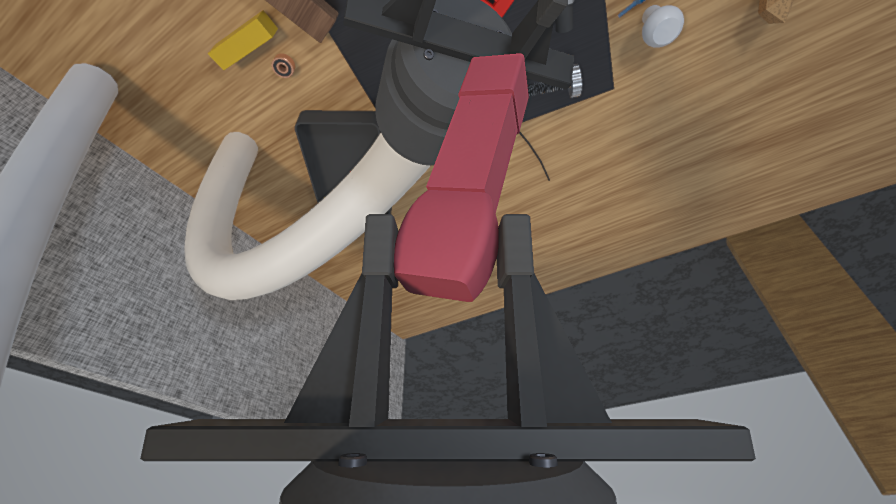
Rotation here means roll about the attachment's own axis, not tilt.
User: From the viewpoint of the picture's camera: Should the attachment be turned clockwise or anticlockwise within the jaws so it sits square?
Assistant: clockwise
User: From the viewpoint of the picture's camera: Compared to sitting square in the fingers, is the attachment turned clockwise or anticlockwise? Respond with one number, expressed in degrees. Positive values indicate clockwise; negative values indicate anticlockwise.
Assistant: -16
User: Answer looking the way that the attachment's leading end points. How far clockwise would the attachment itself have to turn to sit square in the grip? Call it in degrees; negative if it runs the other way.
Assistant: 16
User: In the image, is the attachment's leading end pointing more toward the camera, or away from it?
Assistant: away
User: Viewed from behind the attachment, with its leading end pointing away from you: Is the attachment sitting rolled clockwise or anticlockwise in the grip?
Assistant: anticlockwise
